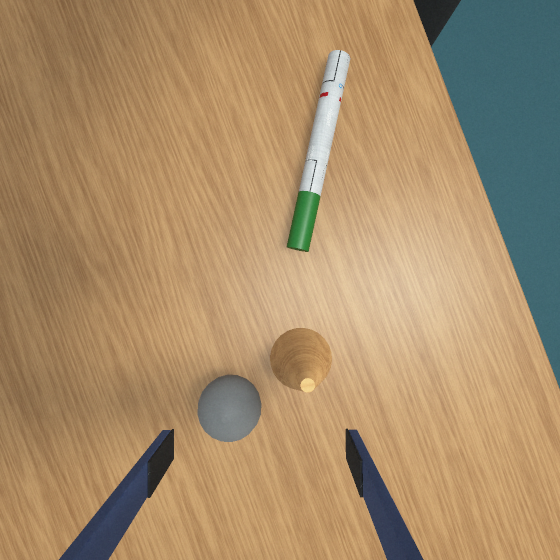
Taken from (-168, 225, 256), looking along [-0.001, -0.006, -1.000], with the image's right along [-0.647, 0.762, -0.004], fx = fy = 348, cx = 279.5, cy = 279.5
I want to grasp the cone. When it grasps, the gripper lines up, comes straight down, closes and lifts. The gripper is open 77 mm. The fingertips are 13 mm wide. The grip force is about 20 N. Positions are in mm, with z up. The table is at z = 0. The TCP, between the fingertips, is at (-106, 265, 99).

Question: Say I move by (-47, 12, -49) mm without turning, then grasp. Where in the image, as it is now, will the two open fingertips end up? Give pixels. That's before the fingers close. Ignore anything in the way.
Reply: (266, 358) and (397, 357)

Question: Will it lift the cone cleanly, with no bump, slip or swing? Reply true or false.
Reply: false

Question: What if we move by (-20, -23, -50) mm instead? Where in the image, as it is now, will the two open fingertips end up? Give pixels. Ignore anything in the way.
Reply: (192, 352) and (322, 352)

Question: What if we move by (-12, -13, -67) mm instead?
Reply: (202, 367) and (322, 367)
